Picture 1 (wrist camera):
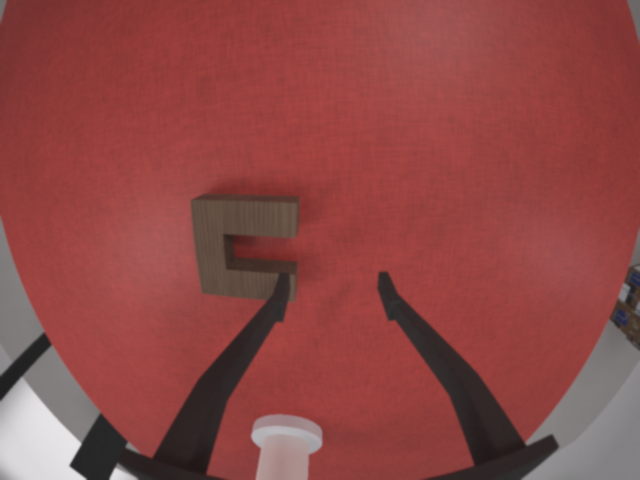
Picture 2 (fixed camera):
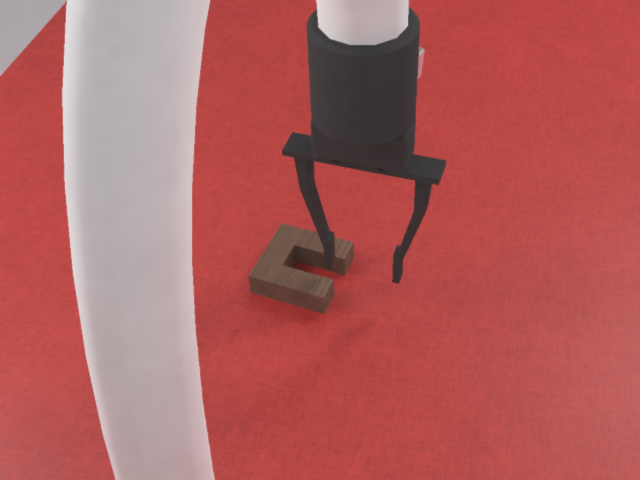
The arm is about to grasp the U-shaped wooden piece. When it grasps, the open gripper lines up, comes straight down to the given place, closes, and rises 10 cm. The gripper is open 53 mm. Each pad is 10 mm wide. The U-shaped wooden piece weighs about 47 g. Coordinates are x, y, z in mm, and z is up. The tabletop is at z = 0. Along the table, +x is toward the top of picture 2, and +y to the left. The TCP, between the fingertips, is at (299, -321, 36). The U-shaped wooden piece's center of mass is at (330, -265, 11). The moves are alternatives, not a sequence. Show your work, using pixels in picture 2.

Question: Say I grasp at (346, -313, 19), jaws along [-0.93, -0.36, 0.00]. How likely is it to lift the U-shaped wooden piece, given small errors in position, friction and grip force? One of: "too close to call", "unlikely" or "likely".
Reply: Open fingertips: (341, 226) and (364, 265)
Their height above the table: 19 mm
Way in: clear.
The fingers overlap it by 2 mm from their tips.
They meet a corner or a slope.
That's too steep for friction to hold.
Answer: unlikely

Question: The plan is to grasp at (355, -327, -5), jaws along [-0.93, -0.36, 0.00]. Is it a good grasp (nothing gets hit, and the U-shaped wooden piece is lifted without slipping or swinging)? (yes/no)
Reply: Open fingertips: (356, 237) and (379, 275)
Their height above the table: -5 mm
Way in: a finger hits the table at (376, 278).
Answer: no

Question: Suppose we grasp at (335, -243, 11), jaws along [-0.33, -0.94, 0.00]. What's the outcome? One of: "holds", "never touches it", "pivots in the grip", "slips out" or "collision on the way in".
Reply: Open fingertips: (247, 255) and (302, 269)
Their height above the table: 11 mm
Way in: clear.
The fingers overlap it by 10 mm from their tips.
Width at the pads: 21 mm
Once gripped, the pads press on it head-on.
Weight: about 47 g
Center of mass: (298, 266), 22 mm horizontally from the middle of where it's gripped
The pads can hold that.
Answer: holds

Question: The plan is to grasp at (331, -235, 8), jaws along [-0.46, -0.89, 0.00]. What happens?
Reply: Open fingertips: (240, 258) and (291, 277)
Their height above the table: 8 mm
Way in: a finger hits the U-shaped wooden piece at (293, 273).
Answer: A finger hits the U-shaped wooden piece on the way in.

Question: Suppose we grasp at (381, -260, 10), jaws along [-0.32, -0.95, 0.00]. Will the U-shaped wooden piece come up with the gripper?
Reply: Open fingertips: (267, 220) and (321, 231)
Their height above the table: 10 mm
Way in: clear.
Between the pads: nothing. They close 5 mm to the side of it.
Answer: No
